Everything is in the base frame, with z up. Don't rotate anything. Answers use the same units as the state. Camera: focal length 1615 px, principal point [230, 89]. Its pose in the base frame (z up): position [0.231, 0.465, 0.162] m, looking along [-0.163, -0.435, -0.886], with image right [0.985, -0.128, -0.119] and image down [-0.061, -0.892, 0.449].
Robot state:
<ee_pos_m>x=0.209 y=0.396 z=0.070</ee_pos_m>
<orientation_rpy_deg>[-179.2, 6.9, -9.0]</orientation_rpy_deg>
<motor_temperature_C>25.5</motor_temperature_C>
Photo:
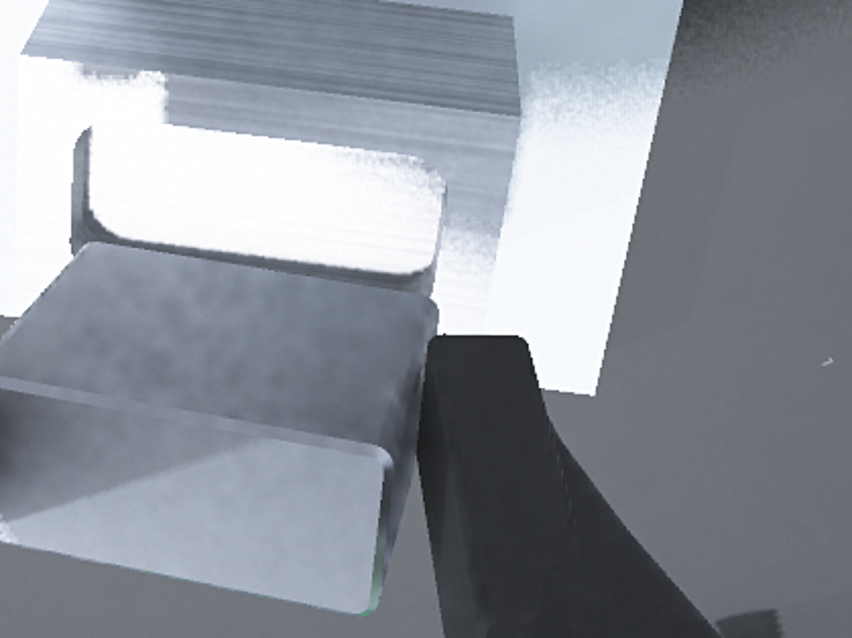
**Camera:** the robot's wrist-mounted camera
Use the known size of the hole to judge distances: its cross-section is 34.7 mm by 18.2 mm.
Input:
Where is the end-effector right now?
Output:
x=0.209 y=0.396 z=0.070

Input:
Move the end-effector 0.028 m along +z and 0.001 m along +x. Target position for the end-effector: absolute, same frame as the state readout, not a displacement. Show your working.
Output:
Now at x=0.209 y=0.396 z=0.070
Move by x=0.001 y=0.000 z=0.028
x: 0.209 + 0.001 = 0.210
y: 0.396 + 0.000 = 0.396
z: 0.070 + 0.028 = 0.098
Answer: x=0.210 y=0.396 z=0.098

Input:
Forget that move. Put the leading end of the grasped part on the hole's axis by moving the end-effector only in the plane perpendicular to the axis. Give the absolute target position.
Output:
x=0.206 y=0.392 z=0.070
